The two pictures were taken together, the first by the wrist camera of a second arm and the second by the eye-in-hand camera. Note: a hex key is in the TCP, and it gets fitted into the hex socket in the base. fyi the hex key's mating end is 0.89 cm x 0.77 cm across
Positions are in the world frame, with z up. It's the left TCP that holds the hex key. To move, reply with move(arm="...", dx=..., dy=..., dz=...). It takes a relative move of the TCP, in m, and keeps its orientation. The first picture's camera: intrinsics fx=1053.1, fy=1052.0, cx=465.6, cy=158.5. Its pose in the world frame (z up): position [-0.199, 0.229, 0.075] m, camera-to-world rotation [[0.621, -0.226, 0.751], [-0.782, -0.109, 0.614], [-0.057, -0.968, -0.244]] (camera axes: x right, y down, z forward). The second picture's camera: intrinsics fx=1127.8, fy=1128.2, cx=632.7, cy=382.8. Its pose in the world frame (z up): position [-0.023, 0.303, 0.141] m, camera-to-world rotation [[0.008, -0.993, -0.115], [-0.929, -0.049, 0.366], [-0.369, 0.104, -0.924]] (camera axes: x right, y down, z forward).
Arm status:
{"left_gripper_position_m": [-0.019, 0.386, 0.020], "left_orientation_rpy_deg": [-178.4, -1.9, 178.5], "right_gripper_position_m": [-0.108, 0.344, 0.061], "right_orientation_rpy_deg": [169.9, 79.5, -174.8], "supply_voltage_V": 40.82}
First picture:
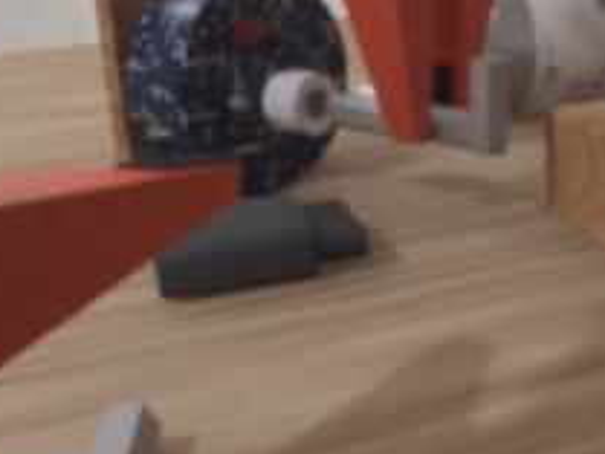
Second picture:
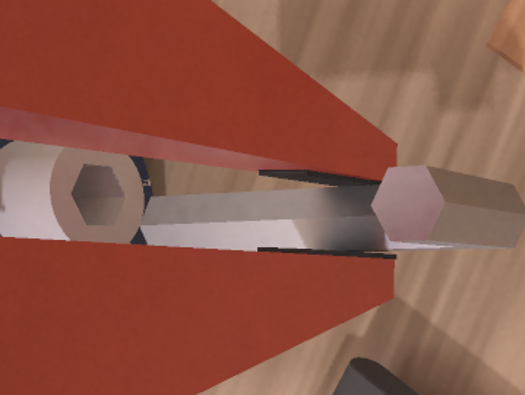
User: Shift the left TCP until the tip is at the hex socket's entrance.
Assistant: move(arm="left", dx=0.004, dy=0.011, dz=0.000)
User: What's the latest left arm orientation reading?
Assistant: [-178.4, -1.9, 178.5]
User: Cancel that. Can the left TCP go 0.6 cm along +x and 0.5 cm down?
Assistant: move(arm="left", dx=0.006, dy=0.000, dz=-0.005)
